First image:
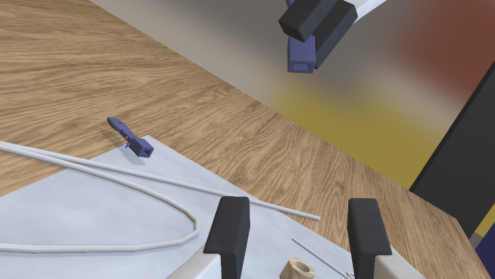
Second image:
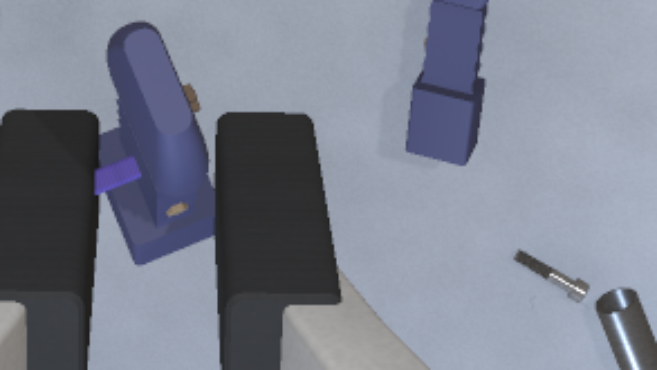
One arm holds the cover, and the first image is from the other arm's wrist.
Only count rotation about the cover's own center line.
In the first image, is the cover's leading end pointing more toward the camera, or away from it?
Toward

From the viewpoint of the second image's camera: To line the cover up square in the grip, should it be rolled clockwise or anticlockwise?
Clockwise

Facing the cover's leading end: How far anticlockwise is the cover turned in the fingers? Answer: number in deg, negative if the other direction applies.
-23

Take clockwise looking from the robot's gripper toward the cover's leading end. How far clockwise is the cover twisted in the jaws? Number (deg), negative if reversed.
-23
